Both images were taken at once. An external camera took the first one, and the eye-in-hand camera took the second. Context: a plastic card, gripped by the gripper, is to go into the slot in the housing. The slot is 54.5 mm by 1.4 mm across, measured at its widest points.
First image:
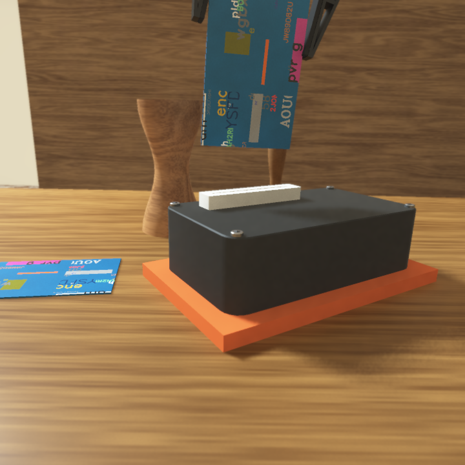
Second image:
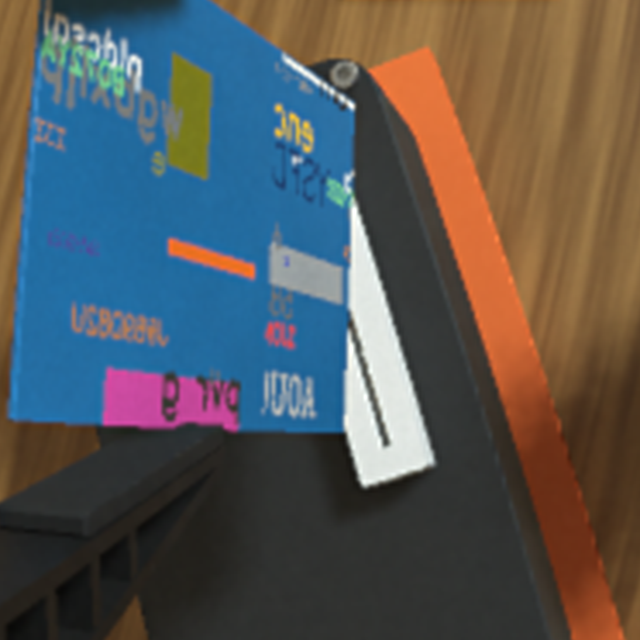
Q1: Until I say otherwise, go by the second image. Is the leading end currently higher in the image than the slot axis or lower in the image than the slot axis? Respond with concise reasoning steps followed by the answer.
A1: Leading end at (348, 264), slot at (343, 303)
Gap along the axis ≈ 24.0 mm
Pushed straight in, it lands at (381, 288)
Its miss has a component of 12.8 px up in the image
Scale that way ≈ 5.46 px/mm
Offset = 12.8 / 5.46 = 2.3 mm
Answer: higher
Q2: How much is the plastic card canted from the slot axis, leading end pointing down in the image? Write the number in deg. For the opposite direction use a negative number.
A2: -2
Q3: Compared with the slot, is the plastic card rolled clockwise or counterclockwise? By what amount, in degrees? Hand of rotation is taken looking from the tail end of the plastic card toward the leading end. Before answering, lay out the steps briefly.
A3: Across its leading end, its midline runs from (342, 424) to (351, 111)
Matched to the slot, that would run from (393, 416) to (304, 123)
So it's rolled about 20° clockwise
Answer: clockwise, 20 deg
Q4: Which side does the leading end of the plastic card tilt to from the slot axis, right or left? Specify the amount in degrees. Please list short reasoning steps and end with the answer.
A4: Leading end at (348, 264)
50 mm back along its center line: (201, 209)
If it were straight, that would be at (245, 193)
The difference has a component of 44.7 px left
At about 7.61 px/mm, that's 44.7 / 7.61 = 5.9 mm
Its tail end leans asin(5.9 / 50) = 7° that way, so its leading end points right
Answer: right, 7 deg
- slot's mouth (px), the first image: (252, 189)
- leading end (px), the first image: (246, 147)
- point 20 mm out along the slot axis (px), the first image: (253, 155)
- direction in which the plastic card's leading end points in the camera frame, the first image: [-0.08, 0.92, 0.38]
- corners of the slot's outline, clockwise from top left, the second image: (300, 173), (307, 171), (388, 440), (381, 443)
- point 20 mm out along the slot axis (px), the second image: (313, 286)
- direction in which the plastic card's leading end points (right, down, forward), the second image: [0.47, 0.18, 0.86]
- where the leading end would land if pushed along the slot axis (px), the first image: (245, 187)
